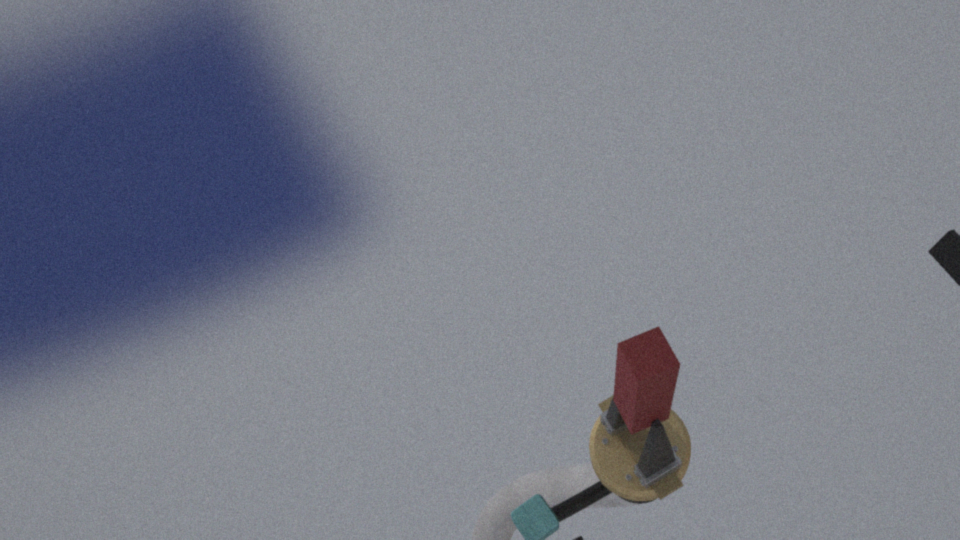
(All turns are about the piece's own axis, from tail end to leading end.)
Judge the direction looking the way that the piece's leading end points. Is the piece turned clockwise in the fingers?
no
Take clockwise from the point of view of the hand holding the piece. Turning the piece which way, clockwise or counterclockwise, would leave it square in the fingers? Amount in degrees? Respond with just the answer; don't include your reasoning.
clockwise, 7 degrees
